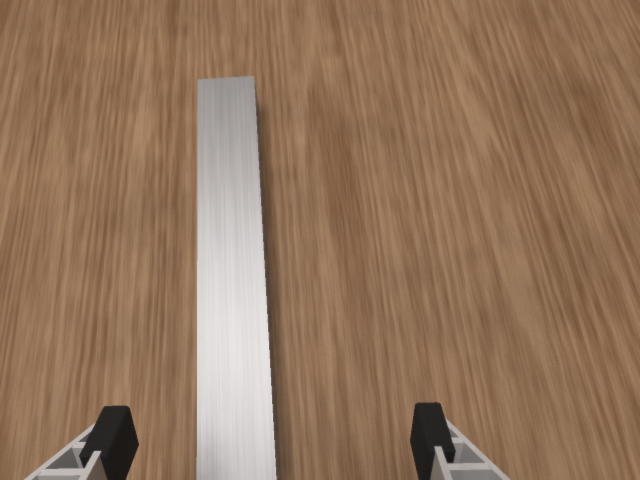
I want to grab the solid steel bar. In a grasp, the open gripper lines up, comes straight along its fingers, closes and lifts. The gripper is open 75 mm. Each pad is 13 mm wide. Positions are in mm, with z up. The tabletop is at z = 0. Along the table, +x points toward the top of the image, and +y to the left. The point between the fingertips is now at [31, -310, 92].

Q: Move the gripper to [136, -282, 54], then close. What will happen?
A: The fingers miss it, and close on air.

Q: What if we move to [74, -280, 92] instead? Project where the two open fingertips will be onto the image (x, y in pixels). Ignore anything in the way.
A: [59, 272] and [305, 271]

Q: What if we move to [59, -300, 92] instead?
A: [117, 322] and [373, 321]
